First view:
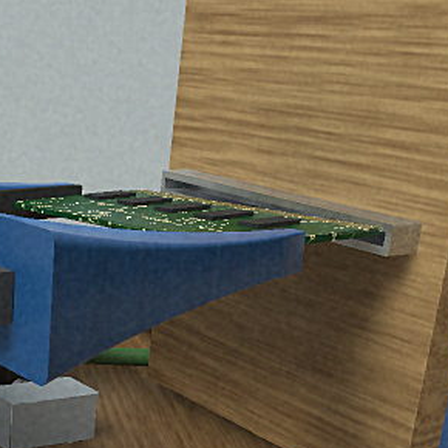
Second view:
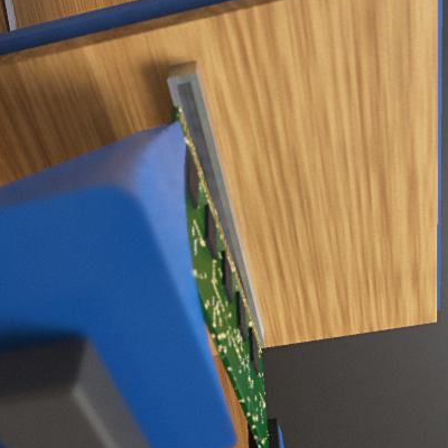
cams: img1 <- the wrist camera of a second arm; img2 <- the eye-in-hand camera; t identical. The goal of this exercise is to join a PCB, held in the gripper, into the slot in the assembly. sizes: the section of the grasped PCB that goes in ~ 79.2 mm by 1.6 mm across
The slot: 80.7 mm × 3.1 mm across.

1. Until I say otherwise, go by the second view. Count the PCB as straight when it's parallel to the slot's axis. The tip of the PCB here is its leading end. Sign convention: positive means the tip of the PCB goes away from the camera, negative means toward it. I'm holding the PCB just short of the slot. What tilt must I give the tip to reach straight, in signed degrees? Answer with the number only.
5.3
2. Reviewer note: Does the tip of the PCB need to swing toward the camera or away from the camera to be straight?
The tip needs to swing 5.3° away from the camera.
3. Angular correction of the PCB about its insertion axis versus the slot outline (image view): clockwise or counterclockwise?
clockwise
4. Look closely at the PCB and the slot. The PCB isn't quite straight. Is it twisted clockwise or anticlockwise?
anticlockwise
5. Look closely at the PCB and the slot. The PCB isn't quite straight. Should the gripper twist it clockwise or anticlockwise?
clockwise
